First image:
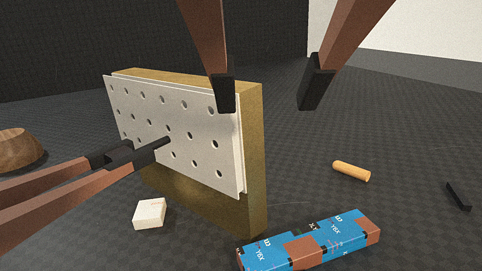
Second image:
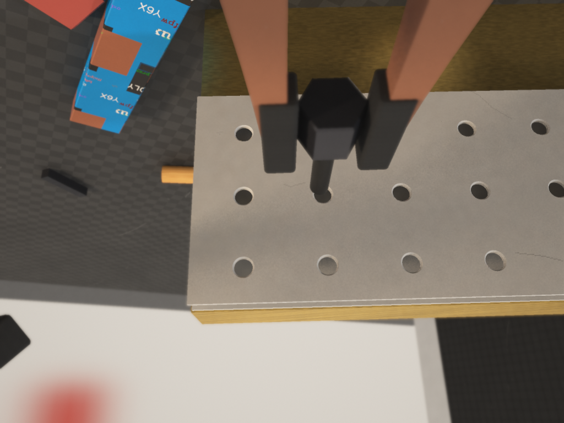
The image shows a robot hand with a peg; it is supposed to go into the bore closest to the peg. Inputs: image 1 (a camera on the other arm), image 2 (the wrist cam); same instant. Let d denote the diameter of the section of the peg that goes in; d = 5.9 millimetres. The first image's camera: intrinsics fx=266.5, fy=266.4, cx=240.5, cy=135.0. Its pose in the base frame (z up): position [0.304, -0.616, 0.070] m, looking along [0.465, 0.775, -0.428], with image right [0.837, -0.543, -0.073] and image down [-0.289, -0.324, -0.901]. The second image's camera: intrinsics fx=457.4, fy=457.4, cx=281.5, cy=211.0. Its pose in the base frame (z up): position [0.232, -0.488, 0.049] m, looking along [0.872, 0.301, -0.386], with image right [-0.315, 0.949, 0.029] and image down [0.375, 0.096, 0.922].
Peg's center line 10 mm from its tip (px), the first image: (156, 144)
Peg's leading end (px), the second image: (319, 186)
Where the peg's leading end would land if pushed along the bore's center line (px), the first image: (190, 128)
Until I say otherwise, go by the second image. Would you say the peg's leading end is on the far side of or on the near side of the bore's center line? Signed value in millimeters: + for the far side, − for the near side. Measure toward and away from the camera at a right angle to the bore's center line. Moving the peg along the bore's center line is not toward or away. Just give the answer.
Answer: -8.1
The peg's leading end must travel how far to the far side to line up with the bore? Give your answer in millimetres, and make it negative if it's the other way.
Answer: 8.1
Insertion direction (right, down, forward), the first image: [0.63, -0.37, 0.68]
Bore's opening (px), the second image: (322, 194)
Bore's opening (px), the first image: (189, 135)
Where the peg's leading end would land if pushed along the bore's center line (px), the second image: (314, 213)
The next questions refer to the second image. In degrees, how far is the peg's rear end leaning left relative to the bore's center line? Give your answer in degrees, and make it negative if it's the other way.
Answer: 0.5
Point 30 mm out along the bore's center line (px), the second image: (331, 152)
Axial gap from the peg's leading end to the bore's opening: 22.2 mm
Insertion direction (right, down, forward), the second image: [-0.01, 0.39, 0.92]
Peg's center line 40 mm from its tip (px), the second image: (331, 113)
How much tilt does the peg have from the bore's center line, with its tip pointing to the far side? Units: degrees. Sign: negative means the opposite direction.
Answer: 1.1
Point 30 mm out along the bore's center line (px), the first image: (158, 151)
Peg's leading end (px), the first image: (168, 139)
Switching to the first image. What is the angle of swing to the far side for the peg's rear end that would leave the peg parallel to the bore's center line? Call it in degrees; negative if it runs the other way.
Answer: 1.1
